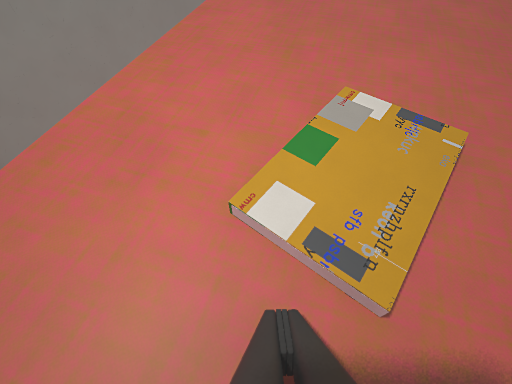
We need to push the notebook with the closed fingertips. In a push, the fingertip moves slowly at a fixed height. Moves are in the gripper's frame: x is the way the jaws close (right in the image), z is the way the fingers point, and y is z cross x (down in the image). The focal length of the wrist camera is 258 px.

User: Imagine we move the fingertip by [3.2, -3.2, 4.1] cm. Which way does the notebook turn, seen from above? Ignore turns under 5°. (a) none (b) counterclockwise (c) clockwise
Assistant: a

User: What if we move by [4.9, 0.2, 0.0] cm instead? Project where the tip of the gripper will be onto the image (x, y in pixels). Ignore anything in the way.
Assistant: [398, 322]
